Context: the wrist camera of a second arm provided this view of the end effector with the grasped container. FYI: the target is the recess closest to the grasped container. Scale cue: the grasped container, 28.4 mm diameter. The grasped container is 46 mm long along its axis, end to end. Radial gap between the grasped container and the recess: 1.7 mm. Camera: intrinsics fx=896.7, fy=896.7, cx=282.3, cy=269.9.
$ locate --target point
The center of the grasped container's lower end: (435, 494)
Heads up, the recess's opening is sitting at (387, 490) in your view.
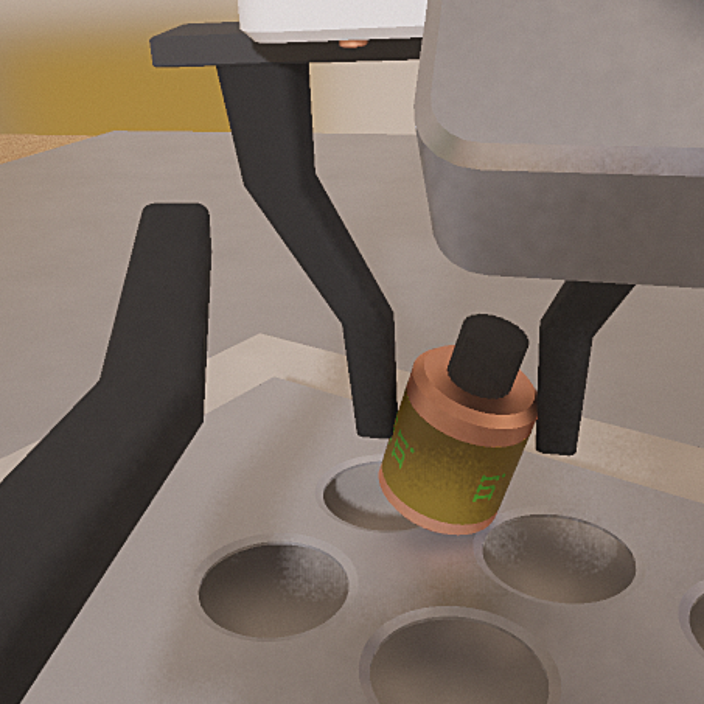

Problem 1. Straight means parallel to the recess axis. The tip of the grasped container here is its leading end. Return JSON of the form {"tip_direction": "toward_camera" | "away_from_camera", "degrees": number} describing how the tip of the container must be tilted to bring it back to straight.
{"tip_direction": "toward_camera", "degrees": 10}
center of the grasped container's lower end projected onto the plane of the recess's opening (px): (435, 509)
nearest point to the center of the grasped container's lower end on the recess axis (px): (387, 476)

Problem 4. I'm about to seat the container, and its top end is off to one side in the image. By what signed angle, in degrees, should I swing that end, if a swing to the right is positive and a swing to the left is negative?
-15°

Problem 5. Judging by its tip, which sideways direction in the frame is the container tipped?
Left
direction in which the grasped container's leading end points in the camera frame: [-0.19, 0.85, 0.49]
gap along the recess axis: 4.0 mm

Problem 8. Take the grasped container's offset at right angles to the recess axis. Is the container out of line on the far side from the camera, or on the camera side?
On the camera side, 7.9 mm.

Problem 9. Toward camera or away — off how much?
7.9 mm toward the camera.
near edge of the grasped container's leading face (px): (434, 531)
